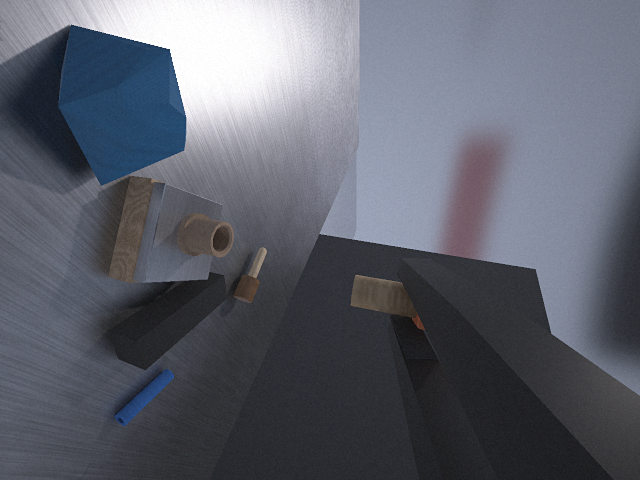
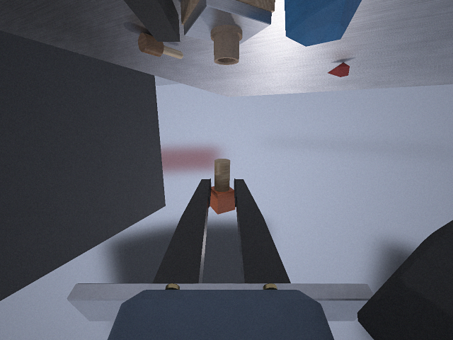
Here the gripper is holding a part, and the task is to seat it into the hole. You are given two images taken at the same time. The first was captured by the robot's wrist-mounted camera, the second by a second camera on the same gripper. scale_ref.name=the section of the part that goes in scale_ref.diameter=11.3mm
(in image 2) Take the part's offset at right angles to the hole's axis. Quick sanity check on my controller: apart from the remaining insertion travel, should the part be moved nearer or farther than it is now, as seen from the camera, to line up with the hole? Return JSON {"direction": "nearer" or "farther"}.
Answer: {"direction": "farther"}
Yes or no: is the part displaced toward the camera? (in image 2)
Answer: Yes
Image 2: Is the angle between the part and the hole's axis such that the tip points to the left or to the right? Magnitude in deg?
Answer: 1° right
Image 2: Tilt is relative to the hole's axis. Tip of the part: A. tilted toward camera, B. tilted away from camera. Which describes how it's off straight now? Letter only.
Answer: A
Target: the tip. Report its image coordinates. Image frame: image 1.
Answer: (353, 290)
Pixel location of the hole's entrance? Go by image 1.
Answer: (223, 239)
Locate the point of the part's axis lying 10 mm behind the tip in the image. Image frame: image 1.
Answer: (381, 295)
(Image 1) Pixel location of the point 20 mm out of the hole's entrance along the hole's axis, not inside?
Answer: (259, 246)
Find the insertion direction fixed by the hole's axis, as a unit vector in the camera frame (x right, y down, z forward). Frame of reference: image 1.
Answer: [-0.94, -0.16, 0.30]
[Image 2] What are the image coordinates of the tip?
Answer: (222, 160)
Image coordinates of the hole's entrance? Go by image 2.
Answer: (226, 61)
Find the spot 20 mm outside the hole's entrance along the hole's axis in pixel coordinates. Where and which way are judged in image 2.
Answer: (226, 92)
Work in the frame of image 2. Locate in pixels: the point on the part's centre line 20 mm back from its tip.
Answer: (222, 186)
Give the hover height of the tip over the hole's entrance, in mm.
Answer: 67
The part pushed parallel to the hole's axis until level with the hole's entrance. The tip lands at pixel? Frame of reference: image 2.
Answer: (222, 54)
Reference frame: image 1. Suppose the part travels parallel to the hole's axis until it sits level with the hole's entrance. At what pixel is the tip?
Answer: (203, 257)
